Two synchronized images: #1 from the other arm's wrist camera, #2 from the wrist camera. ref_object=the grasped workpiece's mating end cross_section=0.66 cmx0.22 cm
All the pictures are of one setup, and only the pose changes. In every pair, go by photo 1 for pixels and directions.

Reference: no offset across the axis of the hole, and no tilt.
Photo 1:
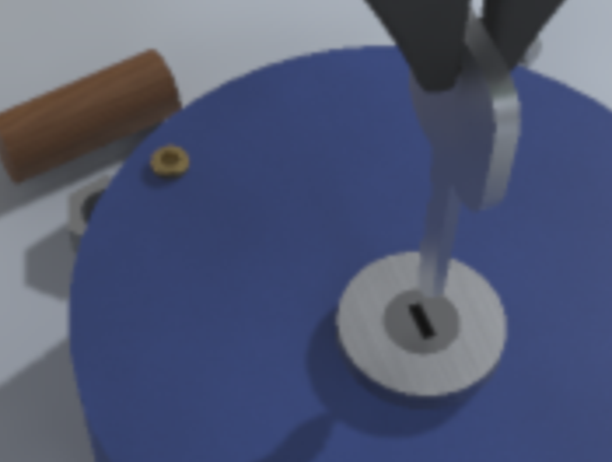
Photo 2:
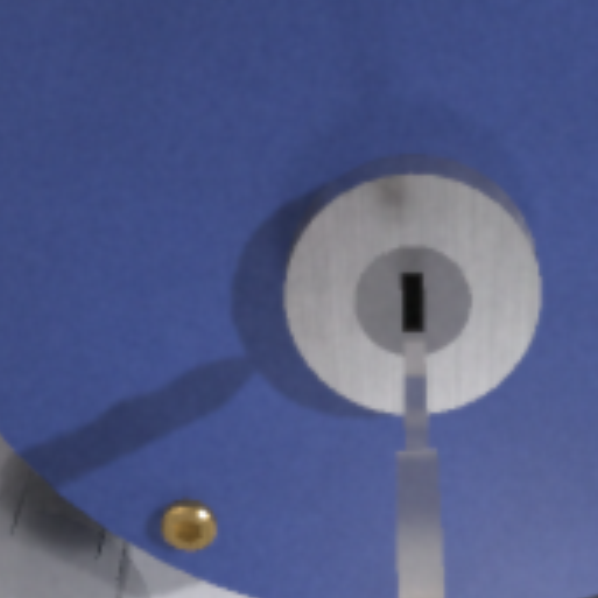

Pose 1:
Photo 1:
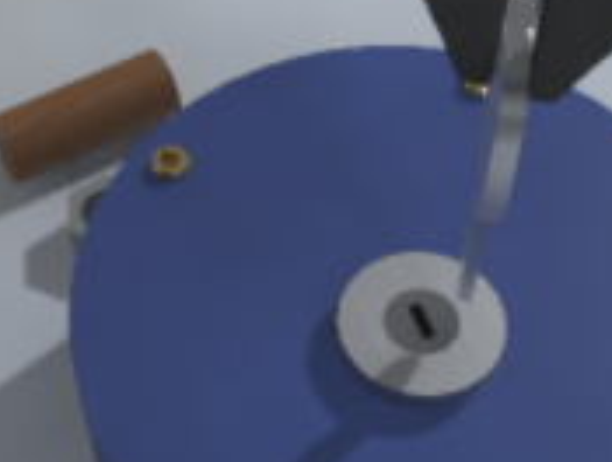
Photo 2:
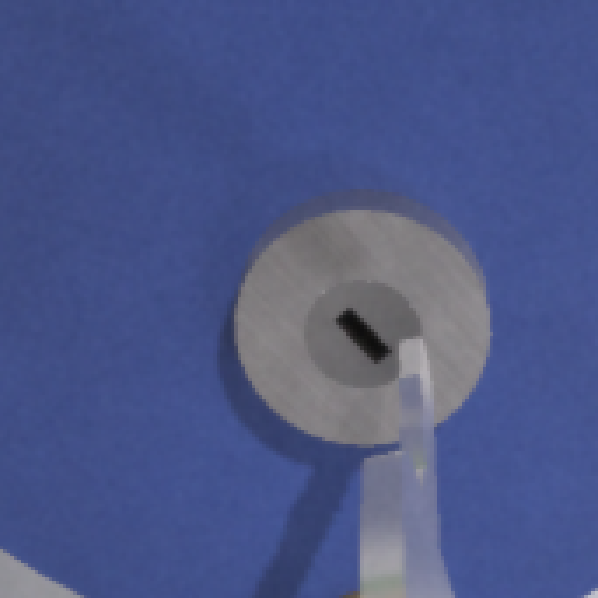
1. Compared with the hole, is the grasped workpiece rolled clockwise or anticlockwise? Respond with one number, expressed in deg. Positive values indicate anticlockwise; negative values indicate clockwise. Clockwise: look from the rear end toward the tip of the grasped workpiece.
-27
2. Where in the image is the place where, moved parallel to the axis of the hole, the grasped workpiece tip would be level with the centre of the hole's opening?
[458, 318]

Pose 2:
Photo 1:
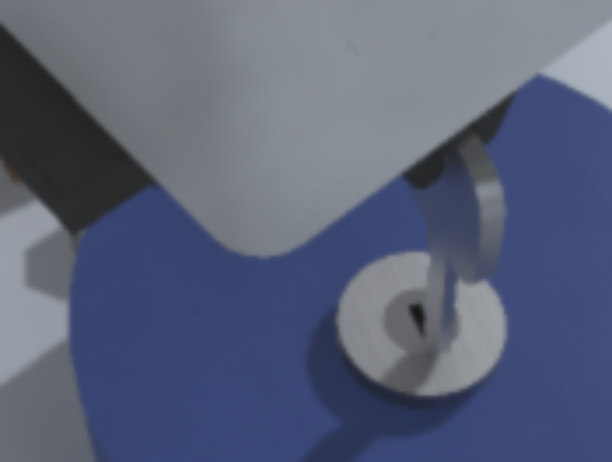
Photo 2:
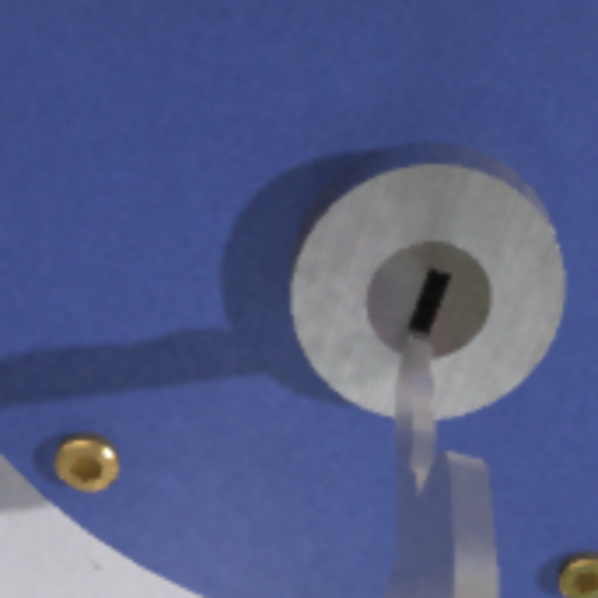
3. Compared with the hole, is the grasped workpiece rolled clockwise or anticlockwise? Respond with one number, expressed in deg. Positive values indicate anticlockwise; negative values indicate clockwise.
2
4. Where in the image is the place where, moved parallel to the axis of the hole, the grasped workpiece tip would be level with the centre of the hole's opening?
[435, 346]

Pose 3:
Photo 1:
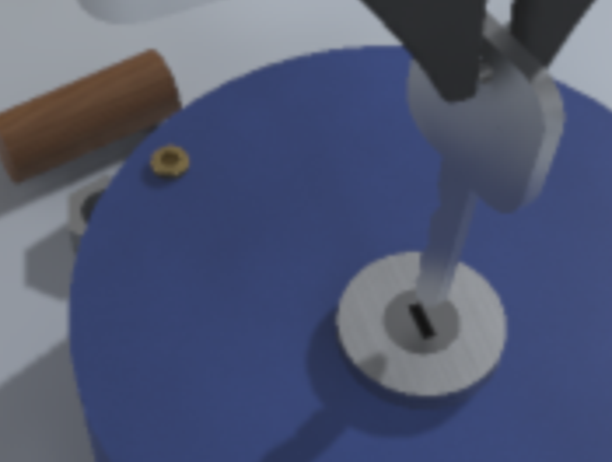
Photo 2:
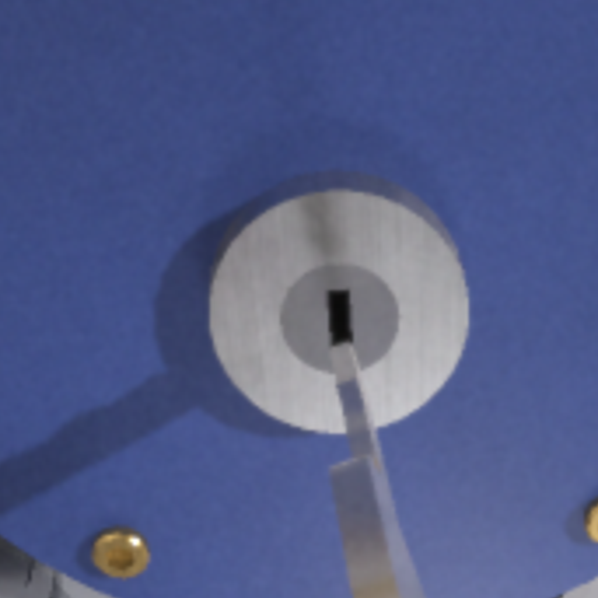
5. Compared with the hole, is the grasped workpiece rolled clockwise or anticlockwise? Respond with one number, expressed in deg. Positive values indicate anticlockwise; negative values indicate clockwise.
15
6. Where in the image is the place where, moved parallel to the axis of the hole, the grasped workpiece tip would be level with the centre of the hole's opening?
[421, 320]

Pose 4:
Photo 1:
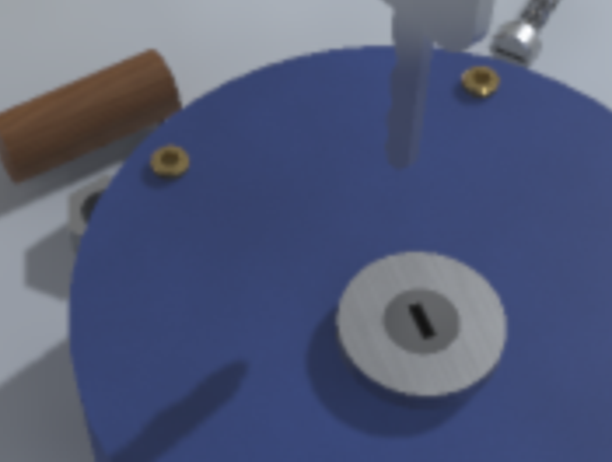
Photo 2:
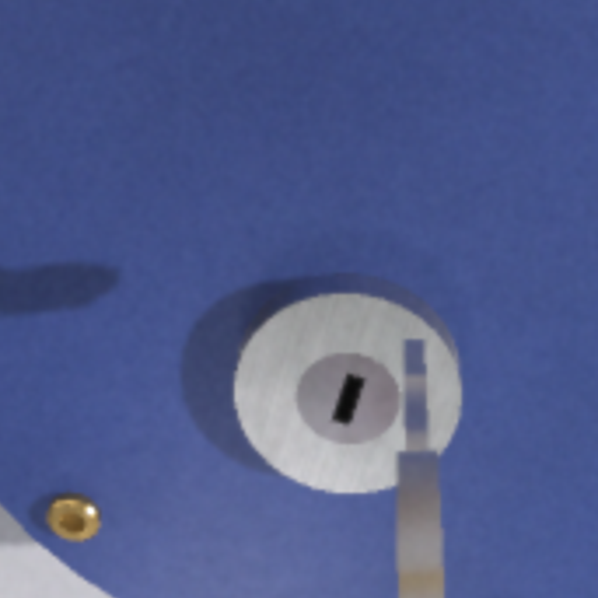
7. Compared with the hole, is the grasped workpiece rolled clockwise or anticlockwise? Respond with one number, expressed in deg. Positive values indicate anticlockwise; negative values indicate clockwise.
20
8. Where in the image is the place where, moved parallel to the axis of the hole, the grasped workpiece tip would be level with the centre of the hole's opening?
[389, 229]
